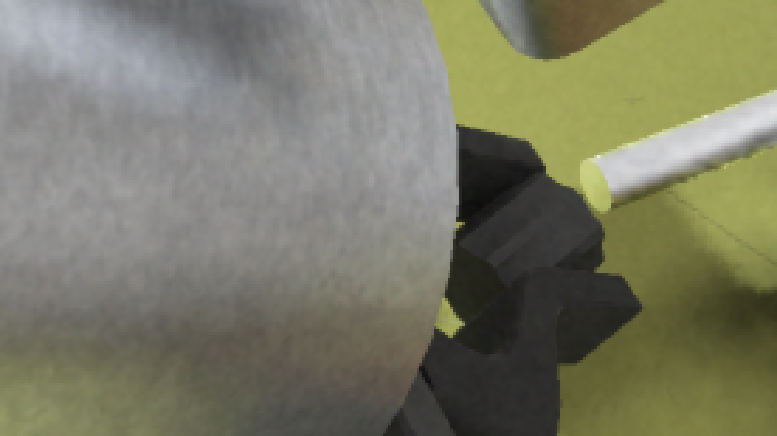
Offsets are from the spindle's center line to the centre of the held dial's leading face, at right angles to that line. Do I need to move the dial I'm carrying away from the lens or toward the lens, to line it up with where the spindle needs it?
I need to move it away from the lens.

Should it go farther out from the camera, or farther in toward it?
Farther out from the camera, 2.5 mm.

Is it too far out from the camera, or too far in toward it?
Too far in toward the camera, 2.5 mm.

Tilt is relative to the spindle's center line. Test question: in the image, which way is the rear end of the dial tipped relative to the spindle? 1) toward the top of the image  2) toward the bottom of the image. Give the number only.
2

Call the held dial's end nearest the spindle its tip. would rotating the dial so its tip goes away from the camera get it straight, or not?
no

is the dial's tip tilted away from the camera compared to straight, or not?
yes

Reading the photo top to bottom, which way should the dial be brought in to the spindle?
Toward the top
